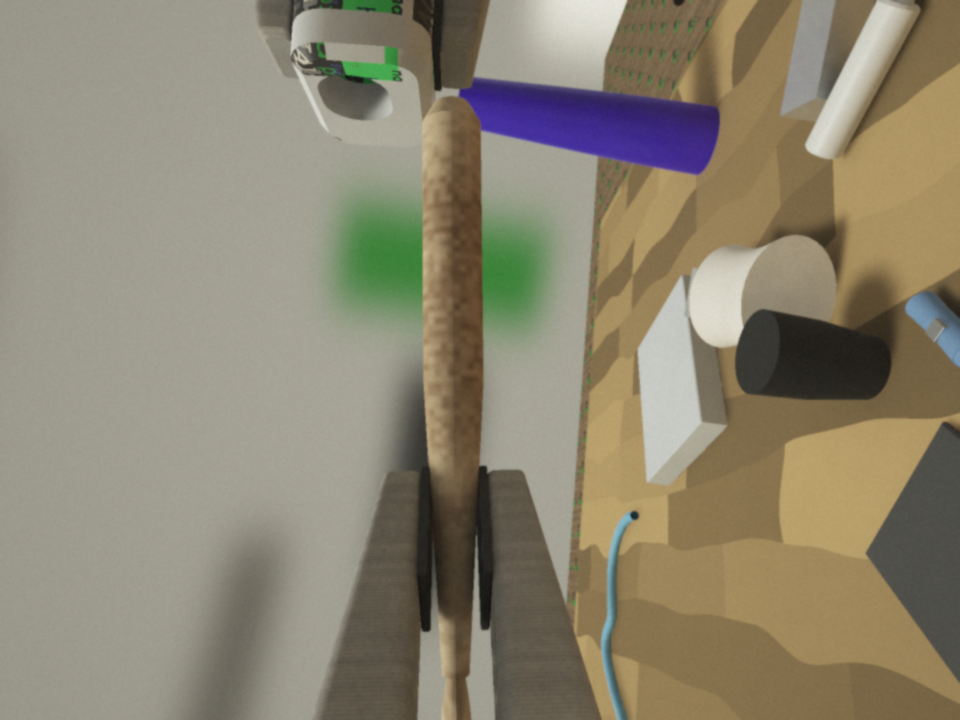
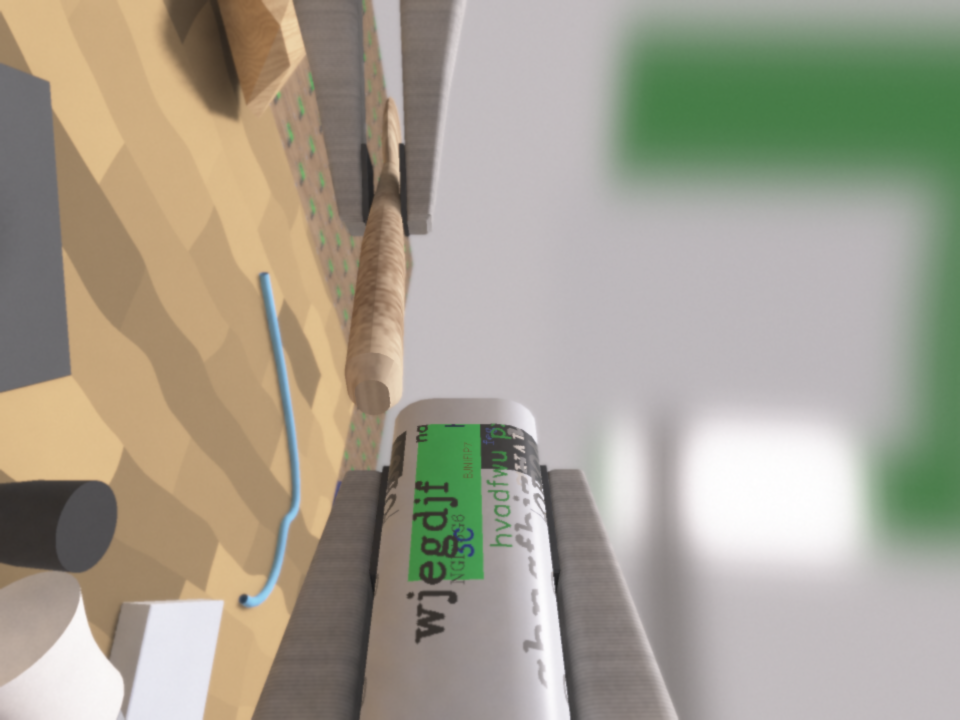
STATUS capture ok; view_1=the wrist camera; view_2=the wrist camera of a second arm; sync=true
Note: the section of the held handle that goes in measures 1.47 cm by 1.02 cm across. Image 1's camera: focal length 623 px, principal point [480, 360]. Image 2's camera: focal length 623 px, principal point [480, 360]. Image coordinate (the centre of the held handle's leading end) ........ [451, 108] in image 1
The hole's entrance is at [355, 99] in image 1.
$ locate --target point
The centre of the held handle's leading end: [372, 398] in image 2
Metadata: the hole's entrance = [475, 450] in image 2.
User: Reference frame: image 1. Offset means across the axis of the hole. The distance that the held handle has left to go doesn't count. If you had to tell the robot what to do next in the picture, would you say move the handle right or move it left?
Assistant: I'd say move it left.

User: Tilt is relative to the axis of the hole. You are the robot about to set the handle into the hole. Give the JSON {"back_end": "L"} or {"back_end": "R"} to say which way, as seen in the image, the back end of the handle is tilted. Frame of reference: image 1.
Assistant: {"back_end": "R"}

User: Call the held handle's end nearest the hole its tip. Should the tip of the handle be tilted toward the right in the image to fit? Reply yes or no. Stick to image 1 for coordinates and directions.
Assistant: yes

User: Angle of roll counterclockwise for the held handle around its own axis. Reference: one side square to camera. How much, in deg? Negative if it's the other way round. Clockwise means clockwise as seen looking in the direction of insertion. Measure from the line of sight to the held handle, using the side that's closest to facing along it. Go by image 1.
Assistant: 0

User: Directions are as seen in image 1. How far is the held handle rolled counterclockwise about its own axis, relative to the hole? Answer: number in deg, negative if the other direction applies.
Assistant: 0

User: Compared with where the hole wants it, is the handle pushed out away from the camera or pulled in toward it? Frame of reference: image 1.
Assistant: Pulled in
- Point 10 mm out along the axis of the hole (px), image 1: [352, 149]
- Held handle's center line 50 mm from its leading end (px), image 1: [453, 388]
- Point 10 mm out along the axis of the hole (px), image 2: [475, 412]
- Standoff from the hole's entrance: 4.8 mm
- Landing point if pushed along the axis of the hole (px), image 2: [369, 417]
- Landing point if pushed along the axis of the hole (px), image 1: [452, 82]
